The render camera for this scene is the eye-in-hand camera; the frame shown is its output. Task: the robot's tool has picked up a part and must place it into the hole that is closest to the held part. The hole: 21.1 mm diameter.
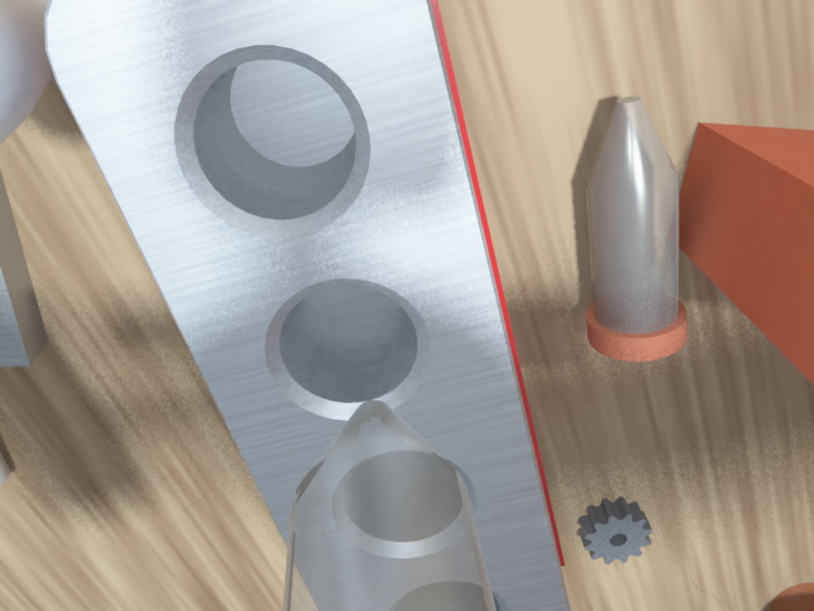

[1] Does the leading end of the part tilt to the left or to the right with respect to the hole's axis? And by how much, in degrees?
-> left, 3 deg
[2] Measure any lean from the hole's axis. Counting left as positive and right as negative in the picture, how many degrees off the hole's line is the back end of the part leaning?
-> -3°
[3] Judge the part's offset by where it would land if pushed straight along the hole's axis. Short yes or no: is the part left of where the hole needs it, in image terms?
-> No
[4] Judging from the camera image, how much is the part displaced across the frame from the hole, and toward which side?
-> 4.0 mm toward the right
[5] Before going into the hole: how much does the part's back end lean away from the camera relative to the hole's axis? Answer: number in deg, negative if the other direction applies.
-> 0
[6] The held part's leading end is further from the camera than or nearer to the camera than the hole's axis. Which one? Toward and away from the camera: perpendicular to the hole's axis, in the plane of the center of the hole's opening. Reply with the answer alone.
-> further
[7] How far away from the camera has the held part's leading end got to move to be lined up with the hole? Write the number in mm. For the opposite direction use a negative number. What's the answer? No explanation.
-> -3.1
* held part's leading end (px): [373, 415]
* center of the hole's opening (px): [348, 353]
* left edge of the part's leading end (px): [355, 415]
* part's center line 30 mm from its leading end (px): [387, 596]
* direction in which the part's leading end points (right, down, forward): [-0.09, -0.46, 0.88]
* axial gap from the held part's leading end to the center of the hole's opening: 11.0 mm
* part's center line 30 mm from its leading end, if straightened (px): [371, 598]
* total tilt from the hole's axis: 3 deg
